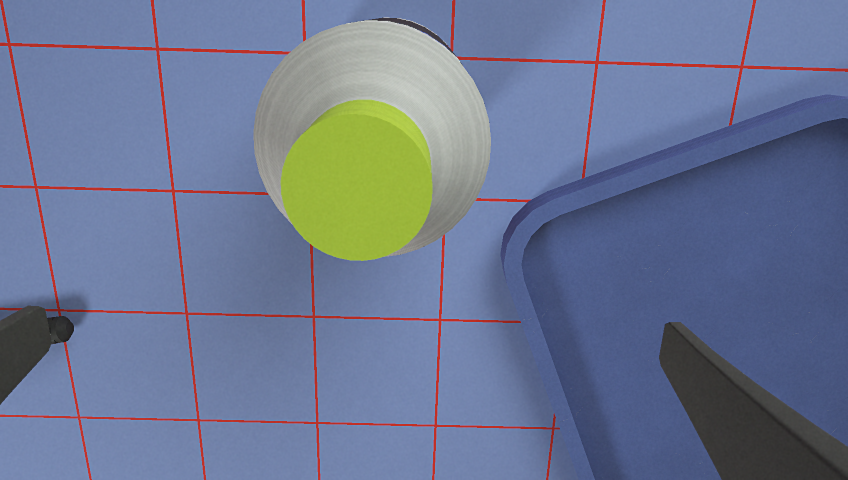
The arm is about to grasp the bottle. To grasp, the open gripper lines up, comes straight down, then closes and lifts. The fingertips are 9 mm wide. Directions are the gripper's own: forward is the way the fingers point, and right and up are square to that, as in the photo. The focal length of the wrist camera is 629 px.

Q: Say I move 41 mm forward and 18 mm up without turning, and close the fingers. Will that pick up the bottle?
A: Yes

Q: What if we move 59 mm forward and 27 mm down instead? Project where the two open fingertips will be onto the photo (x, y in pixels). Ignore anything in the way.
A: (183, 312) and (571, 322)

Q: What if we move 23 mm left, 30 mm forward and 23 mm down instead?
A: (35, 351) and (502, 362)

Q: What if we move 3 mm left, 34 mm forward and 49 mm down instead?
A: (143, 435) and (572, 444)

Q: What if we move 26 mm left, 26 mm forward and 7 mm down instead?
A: (4, 296) and (499, 308)
